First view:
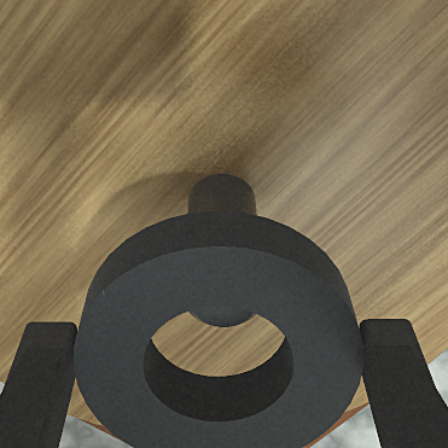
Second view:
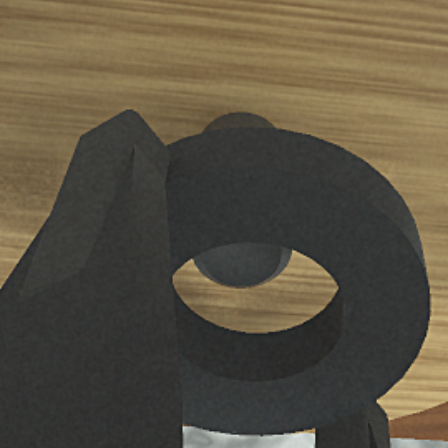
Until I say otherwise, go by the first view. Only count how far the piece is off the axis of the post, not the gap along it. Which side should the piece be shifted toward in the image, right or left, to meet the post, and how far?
Right, 1.1 mm
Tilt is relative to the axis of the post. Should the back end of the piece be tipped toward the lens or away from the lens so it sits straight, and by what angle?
Away from the lens, 4°
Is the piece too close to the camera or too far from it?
Too far
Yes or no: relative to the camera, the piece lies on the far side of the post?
Yes
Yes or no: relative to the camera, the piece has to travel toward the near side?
Yes
